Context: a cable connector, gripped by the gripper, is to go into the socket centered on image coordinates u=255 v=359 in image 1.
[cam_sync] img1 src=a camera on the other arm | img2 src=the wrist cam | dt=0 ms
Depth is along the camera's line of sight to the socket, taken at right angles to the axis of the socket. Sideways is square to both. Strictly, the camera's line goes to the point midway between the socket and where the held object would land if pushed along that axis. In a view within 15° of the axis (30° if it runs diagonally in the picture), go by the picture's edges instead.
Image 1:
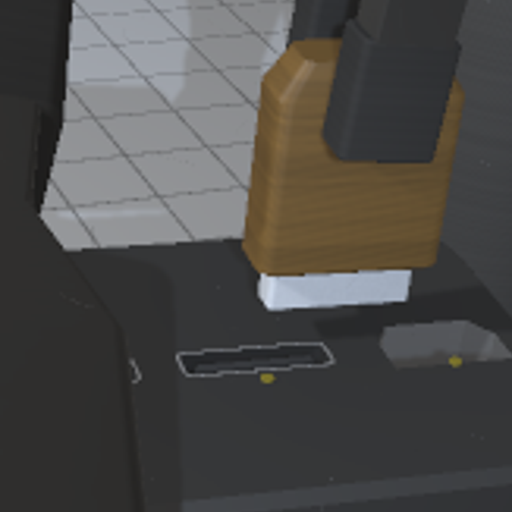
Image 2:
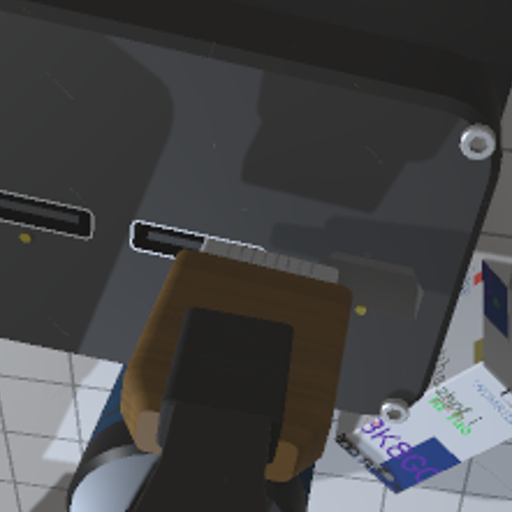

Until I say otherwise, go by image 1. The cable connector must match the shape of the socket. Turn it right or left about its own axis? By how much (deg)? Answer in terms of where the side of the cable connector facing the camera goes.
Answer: right, 1°

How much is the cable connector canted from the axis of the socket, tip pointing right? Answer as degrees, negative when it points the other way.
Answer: 0

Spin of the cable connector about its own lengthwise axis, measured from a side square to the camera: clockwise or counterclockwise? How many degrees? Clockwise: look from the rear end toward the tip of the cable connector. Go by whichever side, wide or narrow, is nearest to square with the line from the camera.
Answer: counterclockwise, 24°

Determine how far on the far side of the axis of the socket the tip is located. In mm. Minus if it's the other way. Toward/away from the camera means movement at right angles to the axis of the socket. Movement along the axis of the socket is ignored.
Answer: +10.4
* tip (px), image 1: [332, 297]
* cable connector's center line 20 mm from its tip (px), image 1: [348, 186]
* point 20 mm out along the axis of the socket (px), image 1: [269, 248]
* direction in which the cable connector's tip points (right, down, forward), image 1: [-0.07, 0.89, 0.45]
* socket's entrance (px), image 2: [197, 248]
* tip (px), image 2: [270, 265]
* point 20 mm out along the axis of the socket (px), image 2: [169, 317]
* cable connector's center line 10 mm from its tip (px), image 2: [259, 300]
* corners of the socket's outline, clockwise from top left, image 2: [133, 221], [264, 249], [260, 275], [132, 247]
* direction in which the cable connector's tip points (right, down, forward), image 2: [0.09, -0.59, 0.80]
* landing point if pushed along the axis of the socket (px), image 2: [277, 242]
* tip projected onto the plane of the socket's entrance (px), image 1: [327, 334]
